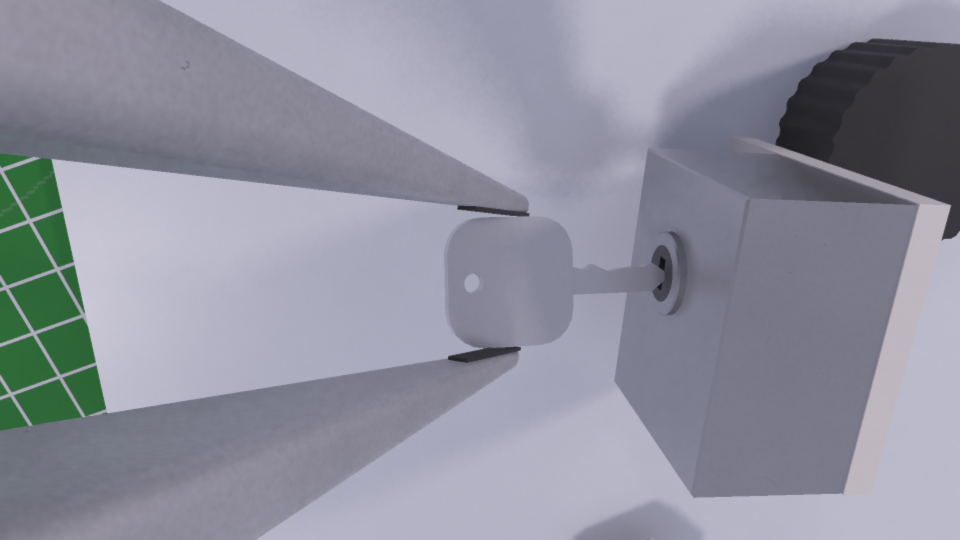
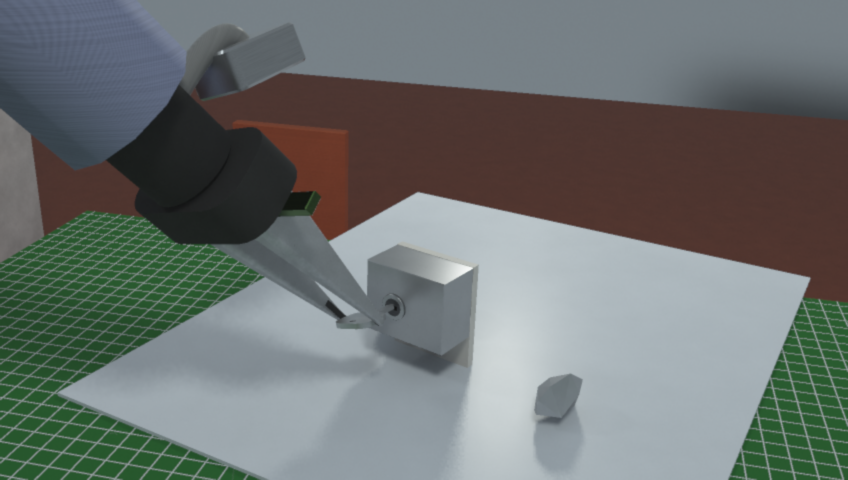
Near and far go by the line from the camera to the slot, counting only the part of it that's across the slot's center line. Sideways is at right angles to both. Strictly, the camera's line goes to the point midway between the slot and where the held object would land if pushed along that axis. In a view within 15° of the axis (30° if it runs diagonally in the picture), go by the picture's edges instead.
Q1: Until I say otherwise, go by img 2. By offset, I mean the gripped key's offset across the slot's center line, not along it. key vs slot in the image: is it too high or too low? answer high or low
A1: high
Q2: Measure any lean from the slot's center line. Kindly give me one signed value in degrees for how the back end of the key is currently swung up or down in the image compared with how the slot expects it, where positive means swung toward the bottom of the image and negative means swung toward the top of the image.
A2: -3°
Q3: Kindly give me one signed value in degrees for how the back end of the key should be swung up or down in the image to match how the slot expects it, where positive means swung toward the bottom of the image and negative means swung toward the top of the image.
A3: +3°
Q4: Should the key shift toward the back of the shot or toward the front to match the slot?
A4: Toward the back
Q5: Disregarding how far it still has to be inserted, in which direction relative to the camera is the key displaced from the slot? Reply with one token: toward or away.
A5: toward
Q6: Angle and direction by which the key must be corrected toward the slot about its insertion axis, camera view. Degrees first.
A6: 16° clockwise
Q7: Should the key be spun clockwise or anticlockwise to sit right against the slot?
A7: clockwise
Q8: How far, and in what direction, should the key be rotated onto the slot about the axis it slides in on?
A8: 16 degrees clockwise
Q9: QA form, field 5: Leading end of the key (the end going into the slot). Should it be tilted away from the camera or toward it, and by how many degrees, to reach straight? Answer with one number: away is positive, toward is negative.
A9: -5°
